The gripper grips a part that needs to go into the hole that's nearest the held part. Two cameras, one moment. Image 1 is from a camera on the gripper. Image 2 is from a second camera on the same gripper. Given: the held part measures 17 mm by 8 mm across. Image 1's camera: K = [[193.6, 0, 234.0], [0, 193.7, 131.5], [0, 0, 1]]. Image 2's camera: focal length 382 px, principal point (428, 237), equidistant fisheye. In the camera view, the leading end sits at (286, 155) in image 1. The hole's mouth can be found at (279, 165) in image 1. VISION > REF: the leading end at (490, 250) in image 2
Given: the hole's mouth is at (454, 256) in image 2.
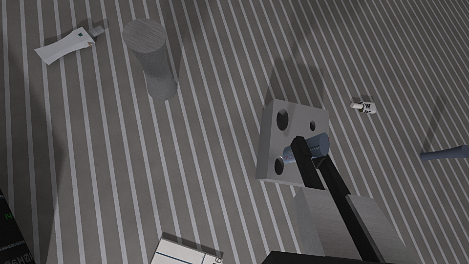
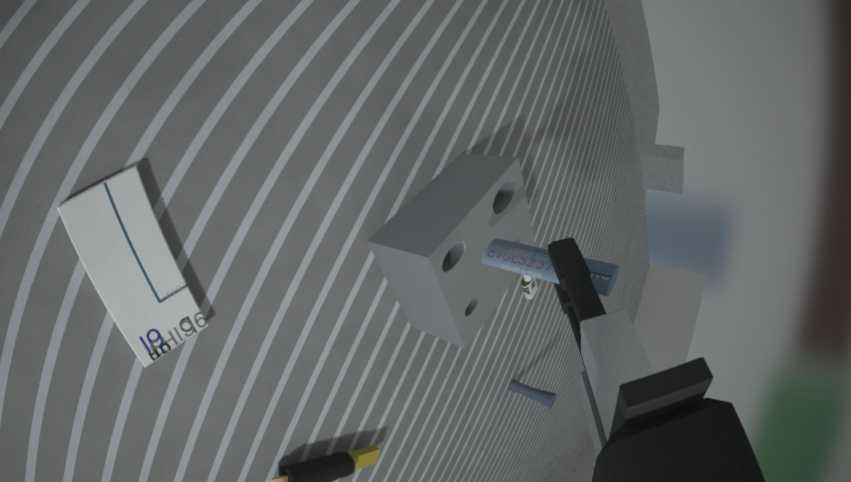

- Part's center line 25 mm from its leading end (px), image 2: (537, 262)
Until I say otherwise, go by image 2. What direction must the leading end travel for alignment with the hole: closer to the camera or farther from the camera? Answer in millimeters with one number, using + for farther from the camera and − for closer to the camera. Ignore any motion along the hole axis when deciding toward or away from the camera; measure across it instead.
-6
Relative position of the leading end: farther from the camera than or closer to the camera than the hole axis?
Farther
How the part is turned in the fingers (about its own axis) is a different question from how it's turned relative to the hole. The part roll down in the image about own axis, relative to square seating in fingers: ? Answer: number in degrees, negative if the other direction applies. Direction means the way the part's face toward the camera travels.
0
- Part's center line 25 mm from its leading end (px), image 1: (298, 151)
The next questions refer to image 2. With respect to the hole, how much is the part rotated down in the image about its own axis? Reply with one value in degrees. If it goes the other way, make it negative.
-1
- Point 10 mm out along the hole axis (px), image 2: (470, 260)
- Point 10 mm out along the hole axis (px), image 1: (283, 164)
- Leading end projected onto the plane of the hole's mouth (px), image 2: (463, 244)
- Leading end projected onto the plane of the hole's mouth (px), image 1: (279, 157)
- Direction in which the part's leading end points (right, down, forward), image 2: [-0.74, -0.18, 0.64]
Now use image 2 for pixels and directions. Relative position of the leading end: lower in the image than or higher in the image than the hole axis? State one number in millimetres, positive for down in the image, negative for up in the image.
-7
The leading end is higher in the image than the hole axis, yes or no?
Yes
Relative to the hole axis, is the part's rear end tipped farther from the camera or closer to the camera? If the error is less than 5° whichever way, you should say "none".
none
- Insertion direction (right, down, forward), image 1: [-0.19, 0.26, 0.95]
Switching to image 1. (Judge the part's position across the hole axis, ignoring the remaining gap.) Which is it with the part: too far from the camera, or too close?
Too far from the camera, 3 mm.
